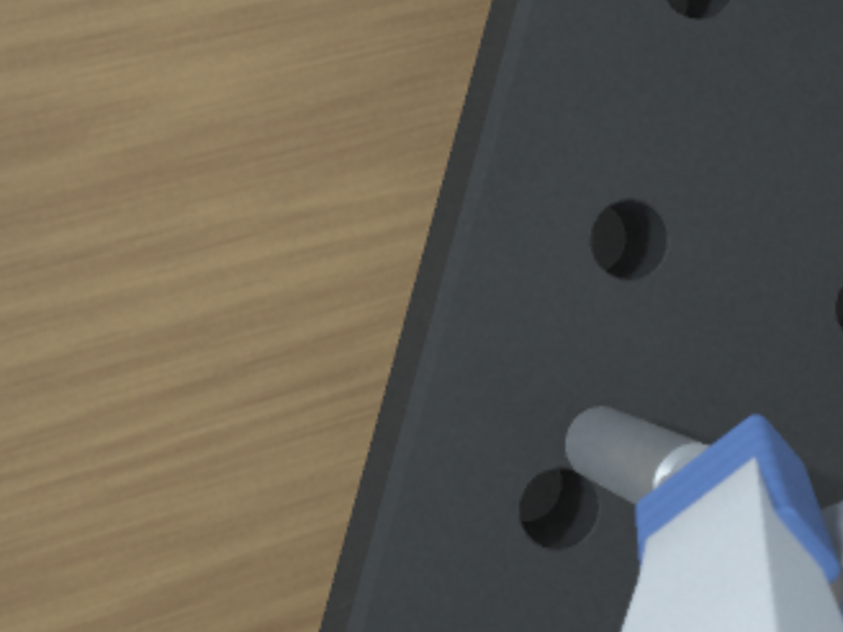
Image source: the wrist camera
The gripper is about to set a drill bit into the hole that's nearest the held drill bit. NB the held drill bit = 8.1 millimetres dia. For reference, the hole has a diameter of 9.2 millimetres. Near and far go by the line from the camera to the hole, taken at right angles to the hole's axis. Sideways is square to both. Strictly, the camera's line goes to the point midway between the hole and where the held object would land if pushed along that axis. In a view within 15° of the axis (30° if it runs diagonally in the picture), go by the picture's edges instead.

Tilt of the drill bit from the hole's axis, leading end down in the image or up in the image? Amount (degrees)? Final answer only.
1° down
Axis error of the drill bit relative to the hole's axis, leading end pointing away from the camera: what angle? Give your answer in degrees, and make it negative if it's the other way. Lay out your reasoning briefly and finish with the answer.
If it were straight, the drill bit would be seen about 18° from end-on
It's seen about 19° from end-on
Its rear end leans 19 - 18 = 1° away from the camera, so its leading end points toward the camera
Answer: -1
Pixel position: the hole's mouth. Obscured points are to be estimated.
[560, 509]
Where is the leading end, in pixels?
[598, 442]
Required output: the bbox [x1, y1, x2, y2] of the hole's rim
[521, 469, 598, 549]
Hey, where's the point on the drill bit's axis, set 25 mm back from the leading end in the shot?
[674, 477]
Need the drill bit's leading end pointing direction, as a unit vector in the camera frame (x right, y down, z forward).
[-0.32, 0.02, 0.95]
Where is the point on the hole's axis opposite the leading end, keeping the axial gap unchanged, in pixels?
[574, 519]
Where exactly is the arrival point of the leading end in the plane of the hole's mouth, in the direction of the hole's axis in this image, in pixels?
[583, 434]
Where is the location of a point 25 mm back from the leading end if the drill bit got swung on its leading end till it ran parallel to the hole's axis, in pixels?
[668, 477]
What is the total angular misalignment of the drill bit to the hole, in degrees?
2
